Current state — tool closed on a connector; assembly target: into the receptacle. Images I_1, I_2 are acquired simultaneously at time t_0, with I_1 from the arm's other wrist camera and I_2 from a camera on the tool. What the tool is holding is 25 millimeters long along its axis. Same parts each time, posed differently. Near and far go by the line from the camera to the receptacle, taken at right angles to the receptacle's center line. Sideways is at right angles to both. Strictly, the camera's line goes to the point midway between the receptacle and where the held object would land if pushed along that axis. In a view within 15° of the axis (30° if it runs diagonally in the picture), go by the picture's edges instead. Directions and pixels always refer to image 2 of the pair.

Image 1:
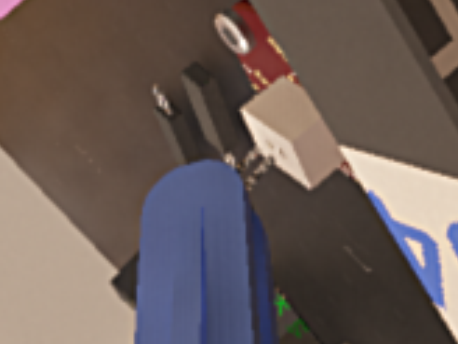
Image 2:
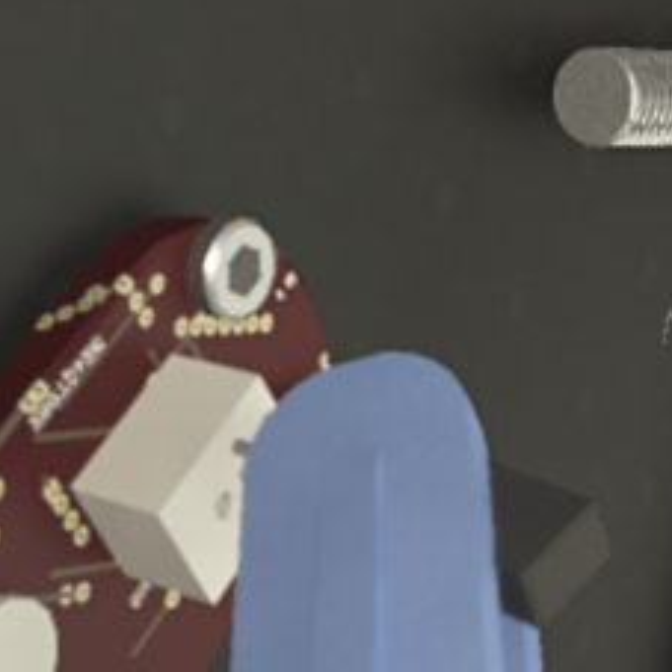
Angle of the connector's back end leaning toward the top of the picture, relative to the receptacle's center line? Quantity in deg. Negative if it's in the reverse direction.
-5

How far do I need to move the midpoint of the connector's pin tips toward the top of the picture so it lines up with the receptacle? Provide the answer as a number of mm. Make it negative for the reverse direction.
-3.3

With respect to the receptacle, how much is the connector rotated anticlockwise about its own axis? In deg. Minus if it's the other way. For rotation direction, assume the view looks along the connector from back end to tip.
-10

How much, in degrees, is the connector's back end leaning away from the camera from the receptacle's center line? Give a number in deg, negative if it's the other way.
-7
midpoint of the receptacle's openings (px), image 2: [236, 489]
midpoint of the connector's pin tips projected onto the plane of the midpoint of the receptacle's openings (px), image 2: [247, 431]

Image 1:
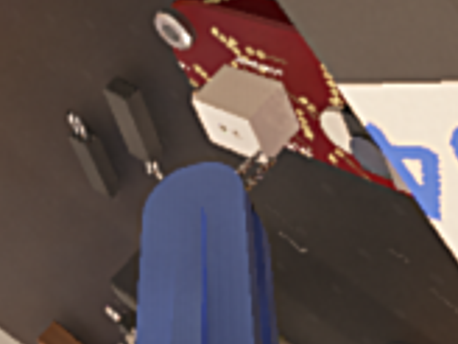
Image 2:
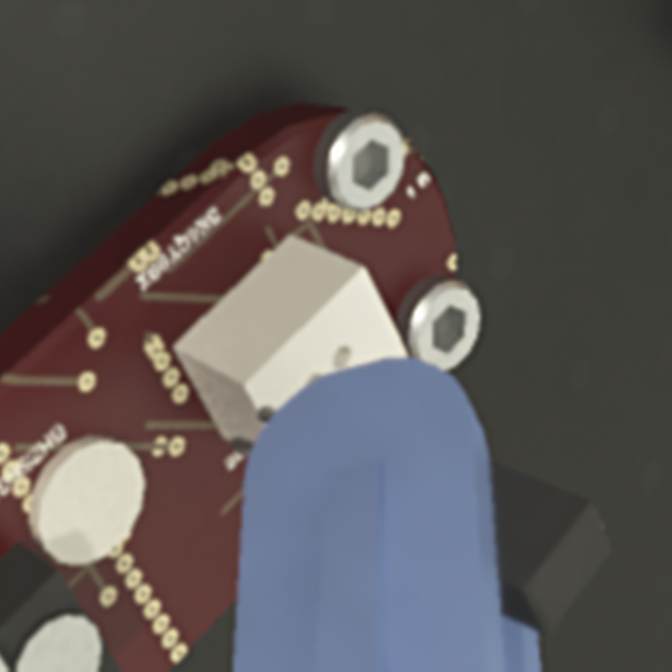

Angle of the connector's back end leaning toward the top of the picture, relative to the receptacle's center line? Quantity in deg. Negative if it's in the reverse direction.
4

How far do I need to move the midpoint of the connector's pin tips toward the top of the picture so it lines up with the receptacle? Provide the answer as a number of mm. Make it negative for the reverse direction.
5.1

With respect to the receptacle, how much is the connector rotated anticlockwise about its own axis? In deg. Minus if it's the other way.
0

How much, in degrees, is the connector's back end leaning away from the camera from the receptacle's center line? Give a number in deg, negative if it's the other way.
1
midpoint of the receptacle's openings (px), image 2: [329, 372]
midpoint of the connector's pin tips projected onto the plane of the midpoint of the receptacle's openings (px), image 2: [247, 426]

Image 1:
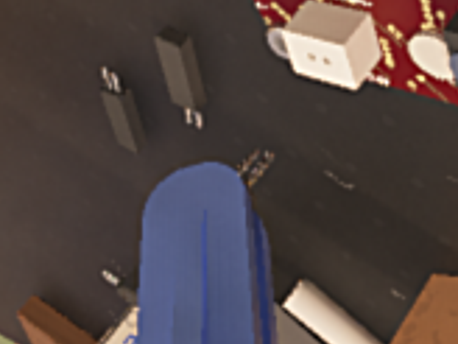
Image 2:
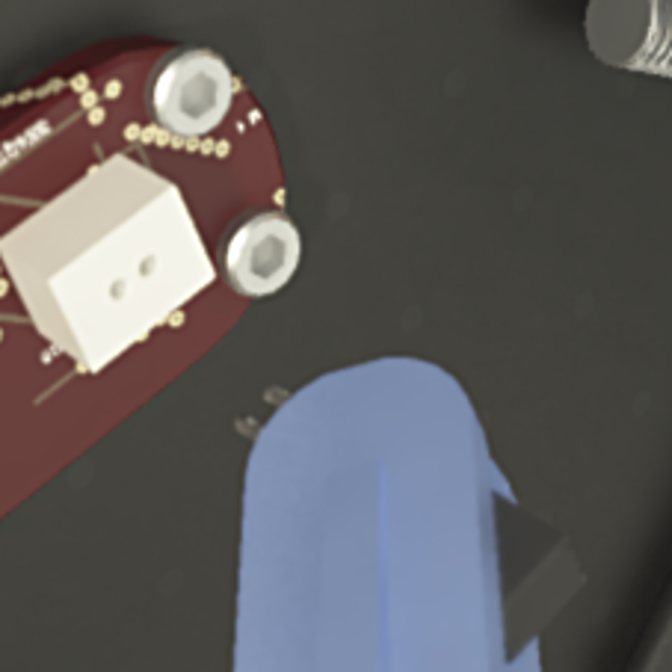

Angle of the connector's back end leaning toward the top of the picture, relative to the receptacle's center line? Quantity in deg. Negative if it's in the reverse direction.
0

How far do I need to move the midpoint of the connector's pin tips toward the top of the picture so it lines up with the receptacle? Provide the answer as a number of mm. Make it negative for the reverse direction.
2.4

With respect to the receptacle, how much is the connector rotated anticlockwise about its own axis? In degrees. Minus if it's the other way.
5

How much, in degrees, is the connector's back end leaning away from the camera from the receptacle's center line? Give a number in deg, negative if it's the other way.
0
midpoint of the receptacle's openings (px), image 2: [134, 278]
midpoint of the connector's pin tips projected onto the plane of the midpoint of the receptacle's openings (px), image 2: [102, 302]

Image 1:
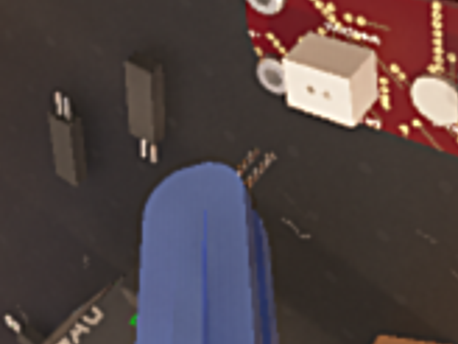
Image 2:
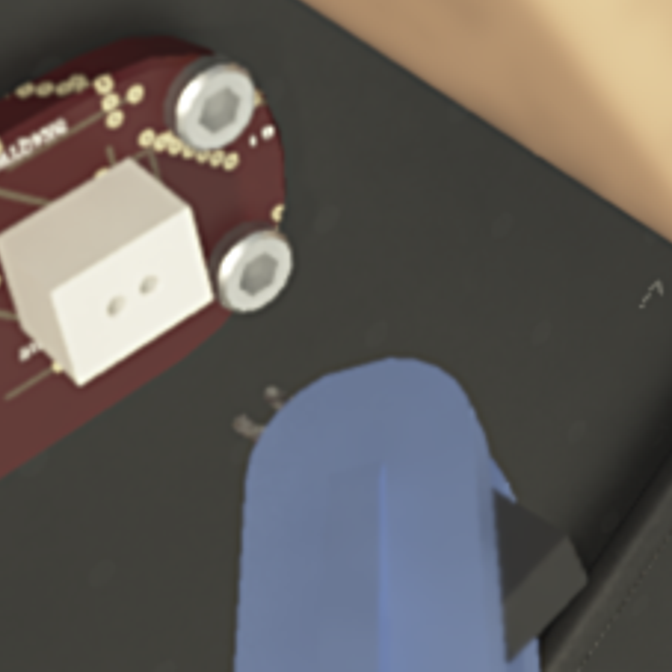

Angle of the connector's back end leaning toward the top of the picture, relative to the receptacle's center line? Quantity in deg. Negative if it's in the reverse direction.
6

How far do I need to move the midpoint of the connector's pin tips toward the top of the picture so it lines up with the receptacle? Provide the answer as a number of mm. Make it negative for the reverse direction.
0.1

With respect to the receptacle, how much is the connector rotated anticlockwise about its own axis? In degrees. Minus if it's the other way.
8

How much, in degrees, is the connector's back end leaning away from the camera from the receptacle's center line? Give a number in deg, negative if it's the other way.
-7
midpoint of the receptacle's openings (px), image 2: [134, 296]
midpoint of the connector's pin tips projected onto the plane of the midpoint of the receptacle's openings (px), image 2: [133, 296]

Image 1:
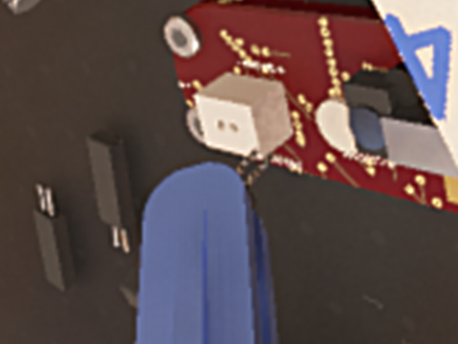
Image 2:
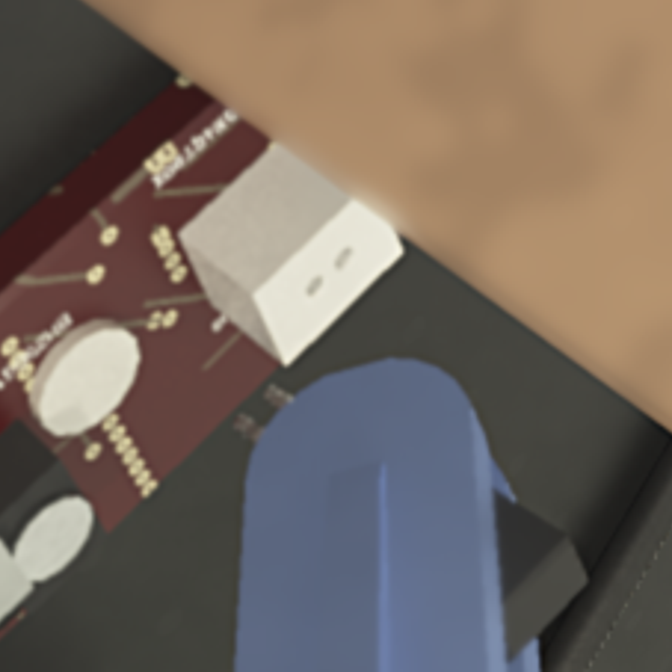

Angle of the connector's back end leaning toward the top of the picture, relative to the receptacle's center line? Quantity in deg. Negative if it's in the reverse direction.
5

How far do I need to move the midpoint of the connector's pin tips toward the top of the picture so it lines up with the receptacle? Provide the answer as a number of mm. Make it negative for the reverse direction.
9.2

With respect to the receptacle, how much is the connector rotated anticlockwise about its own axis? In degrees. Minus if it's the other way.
-4

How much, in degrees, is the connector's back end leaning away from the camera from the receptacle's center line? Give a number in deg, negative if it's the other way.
-14
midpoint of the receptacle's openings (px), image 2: [330, 272]
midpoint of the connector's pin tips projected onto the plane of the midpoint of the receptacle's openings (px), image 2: [219, 377]
